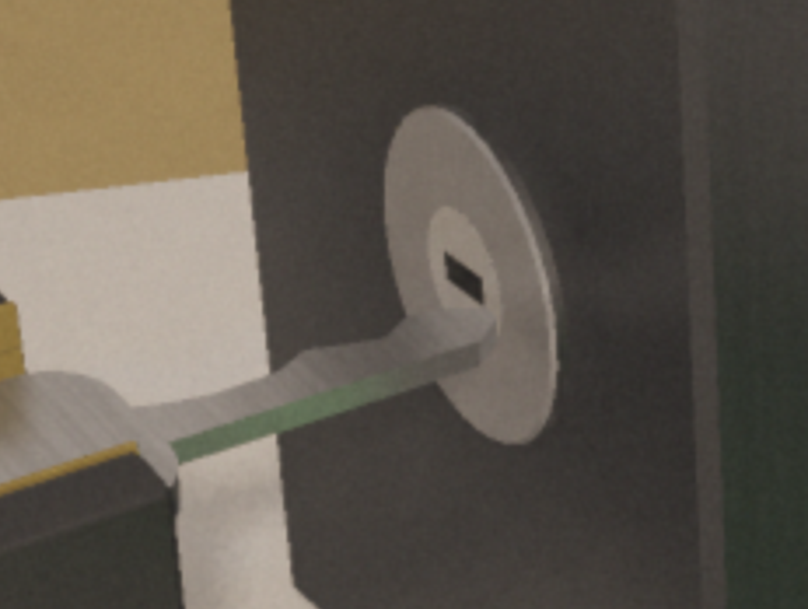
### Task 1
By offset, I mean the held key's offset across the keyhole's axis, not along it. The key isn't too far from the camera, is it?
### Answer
No, it isn't.
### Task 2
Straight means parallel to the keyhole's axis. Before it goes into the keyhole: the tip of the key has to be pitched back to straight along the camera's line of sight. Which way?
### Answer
Toward the lens
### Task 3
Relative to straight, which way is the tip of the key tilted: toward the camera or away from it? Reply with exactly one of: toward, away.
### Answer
away
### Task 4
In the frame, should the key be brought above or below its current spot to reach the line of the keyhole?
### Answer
Above
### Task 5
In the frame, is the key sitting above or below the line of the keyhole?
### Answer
Below
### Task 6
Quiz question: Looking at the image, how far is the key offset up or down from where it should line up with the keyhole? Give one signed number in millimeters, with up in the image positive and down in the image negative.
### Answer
-4 mm
